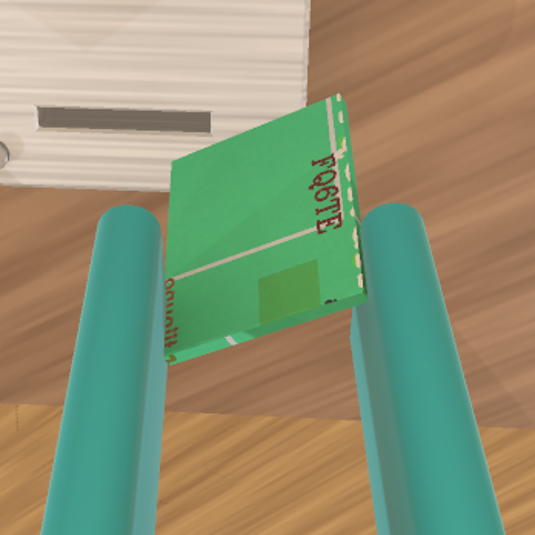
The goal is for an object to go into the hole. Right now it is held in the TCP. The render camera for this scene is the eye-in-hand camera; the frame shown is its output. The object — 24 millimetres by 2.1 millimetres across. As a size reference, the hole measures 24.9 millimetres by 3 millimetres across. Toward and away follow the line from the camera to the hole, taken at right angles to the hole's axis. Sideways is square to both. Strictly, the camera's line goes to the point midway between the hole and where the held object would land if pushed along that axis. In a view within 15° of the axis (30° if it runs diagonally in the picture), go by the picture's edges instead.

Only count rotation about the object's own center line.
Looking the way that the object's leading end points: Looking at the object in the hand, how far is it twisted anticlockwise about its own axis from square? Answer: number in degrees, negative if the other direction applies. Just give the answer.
27

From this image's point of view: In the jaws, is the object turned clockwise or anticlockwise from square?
Anticlockwise

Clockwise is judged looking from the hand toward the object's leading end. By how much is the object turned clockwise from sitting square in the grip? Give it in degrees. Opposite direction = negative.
-27
